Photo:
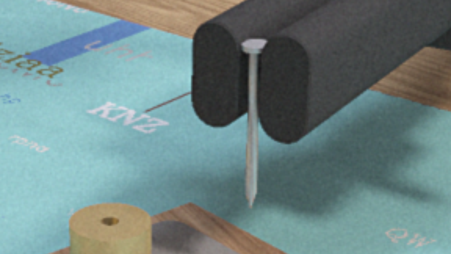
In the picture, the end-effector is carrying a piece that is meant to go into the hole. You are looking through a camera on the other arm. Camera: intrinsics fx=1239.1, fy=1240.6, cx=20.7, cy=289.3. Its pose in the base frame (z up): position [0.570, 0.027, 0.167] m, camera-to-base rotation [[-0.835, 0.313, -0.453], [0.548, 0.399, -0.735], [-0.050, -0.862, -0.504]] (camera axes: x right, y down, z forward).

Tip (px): (250, 207)
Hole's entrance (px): (109, 221)
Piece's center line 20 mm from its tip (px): (253, 119)
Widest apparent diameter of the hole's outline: 19 px
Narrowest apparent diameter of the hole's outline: 8 px
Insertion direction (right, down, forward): [0.05, 0.86, 0.50]
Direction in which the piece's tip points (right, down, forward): [0.06, 0.86, 0.50]
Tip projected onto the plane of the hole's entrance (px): (249, 216)
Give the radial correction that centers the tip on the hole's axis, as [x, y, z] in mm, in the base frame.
[24.3, -16.9, 0.0]
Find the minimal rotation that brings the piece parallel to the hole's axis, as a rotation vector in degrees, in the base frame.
[0, -1, 0]
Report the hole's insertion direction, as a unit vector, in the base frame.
[0.00, 0.00, -1.00]
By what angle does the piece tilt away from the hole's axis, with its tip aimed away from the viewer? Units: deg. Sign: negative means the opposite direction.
0.0
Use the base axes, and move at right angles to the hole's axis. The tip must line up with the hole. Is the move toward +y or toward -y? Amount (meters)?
0.0169 m -y
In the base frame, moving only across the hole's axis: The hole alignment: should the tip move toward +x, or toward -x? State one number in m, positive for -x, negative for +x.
-0.0243
